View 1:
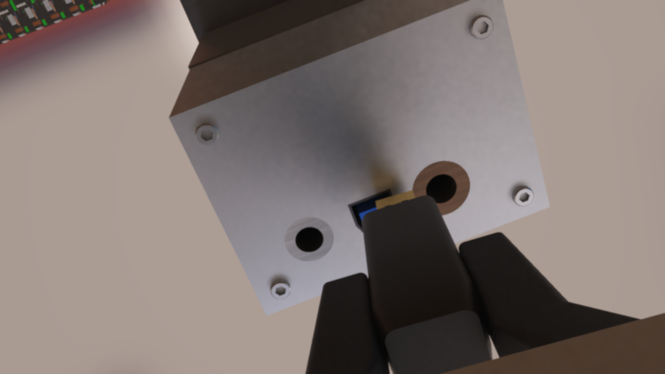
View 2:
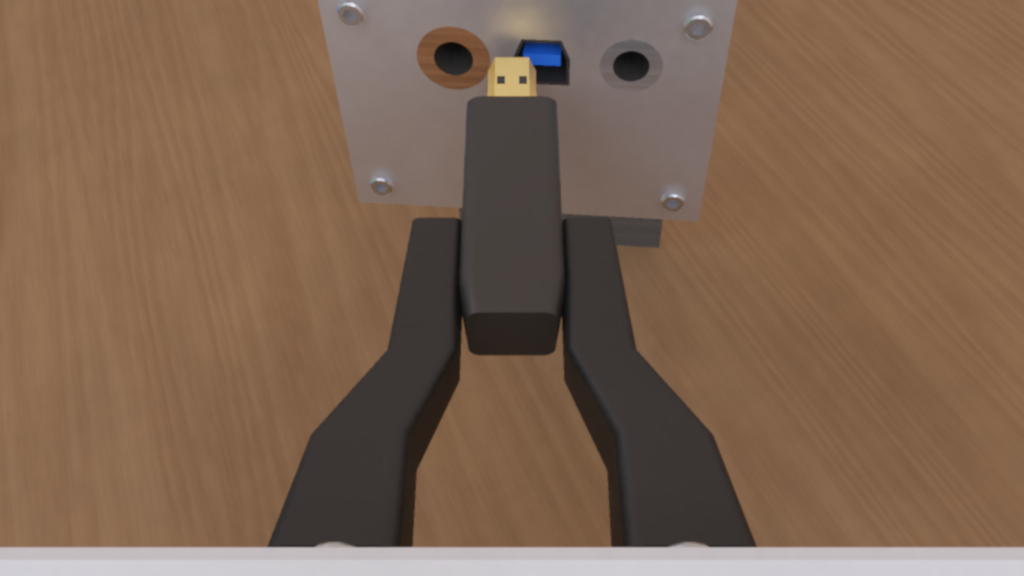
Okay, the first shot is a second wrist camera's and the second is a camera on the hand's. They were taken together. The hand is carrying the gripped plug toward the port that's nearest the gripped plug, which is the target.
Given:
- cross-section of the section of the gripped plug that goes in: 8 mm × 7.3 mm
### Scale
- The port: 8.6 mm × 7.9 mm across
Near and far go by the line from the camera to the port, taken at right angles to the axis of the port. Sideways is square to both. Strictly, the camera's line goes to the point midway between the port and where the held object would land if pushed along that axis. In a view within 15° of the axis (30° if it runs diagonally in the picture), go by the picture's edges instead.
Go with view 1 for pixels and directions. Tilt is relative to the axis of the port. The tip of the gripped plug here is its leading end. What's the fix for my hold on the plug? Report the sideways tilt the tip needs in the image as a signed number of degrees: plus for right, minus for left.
-5°
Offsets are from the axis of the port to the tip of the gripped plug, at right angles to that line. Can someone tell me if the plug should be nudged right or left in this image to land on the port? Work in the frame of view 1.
It should be nudged left.
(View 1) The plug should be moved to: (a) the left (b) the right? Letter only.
a
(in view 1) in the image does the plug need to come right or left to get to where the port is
left
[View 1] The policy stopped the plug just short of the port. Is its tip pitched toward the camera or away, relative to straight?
Its tip is pitched away from the camera.
